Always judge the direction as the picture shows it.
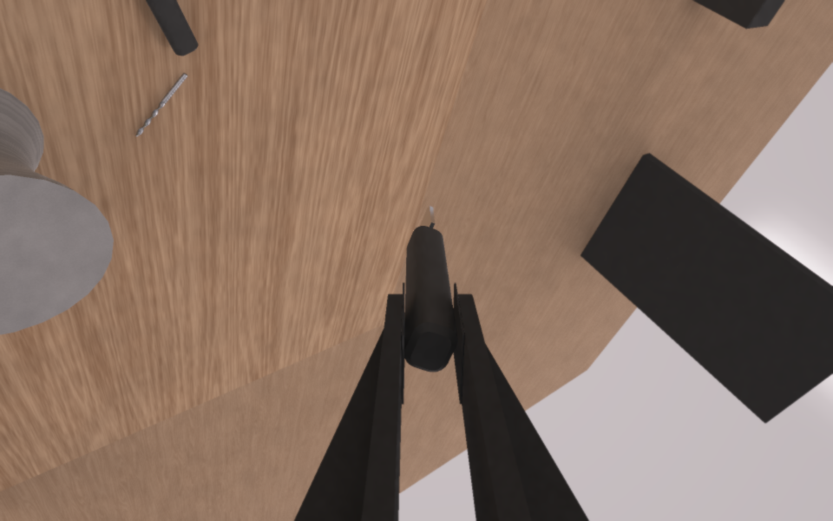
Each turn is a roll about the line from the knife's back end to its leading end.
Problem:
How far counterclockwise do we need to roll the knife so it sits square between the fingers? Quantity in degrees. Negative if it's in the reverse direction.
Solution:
21
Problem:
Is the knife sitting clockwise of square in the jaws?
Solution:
Yes
